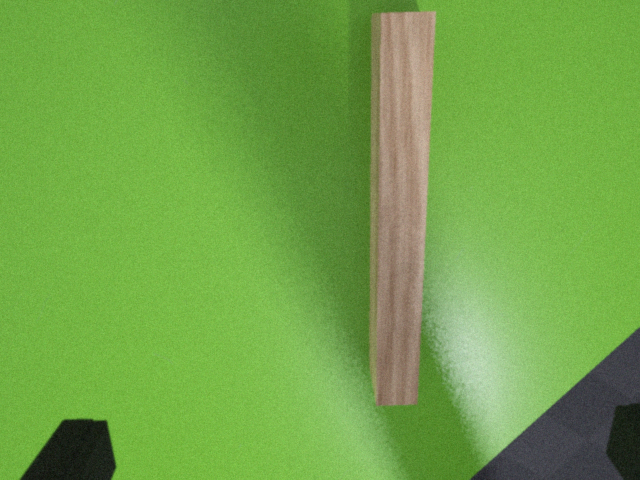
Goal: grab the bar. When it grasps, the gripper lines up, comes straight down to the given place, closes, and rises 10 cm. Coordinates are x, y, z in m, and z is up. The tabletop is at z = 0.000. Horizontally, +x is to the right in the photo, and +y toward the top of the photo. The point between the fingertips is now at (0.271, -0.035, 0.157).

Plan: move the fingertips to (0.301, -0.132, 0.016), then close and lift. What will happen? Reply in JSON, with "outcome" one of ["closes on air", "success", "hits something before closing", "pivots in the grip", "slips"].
{"outcome": "success"}

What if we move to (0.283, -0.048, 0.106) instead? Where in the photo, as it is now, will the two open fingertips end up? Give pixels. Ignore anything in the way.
(227, 344) and (545, 335)
